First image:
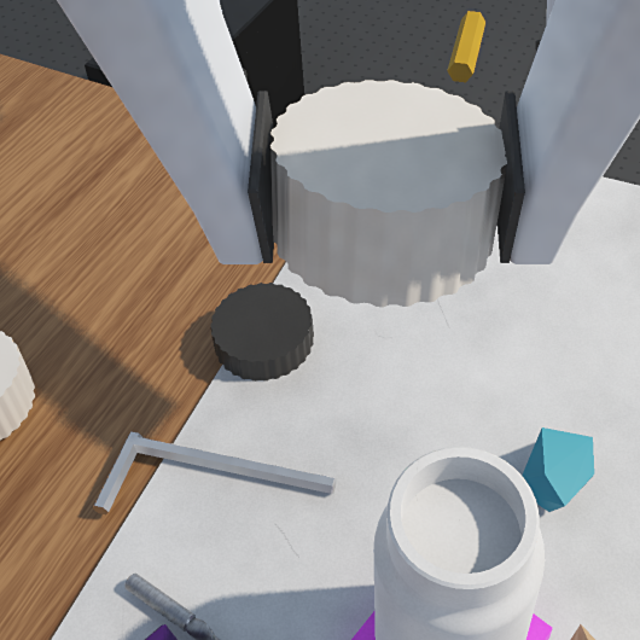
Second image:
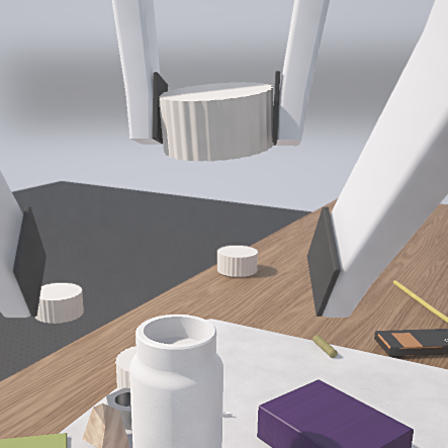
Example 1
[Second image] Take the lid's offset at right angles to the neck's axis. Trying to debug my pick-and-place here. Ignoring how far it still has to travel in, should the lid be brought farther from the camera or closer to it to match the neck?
Farther
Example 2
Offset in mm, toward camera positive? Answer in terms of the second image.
16.5 mm
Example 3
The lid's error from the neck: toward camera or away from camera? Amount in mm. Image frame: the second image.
Toward camera, 16.5 mm.
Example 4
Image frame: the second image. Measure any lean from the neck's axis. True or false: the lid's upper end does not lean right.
true
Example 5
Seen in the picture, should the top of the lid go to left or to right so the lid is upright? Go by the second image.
right
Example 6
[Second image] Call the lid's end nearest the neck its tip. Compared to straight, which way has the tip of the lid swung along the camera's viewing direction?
Away from the camera
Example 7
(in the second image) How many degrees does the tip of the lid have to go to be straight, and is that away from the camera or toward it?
5.9°, toward the camera
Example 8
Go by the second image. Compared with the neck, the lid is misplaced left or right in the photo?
Right
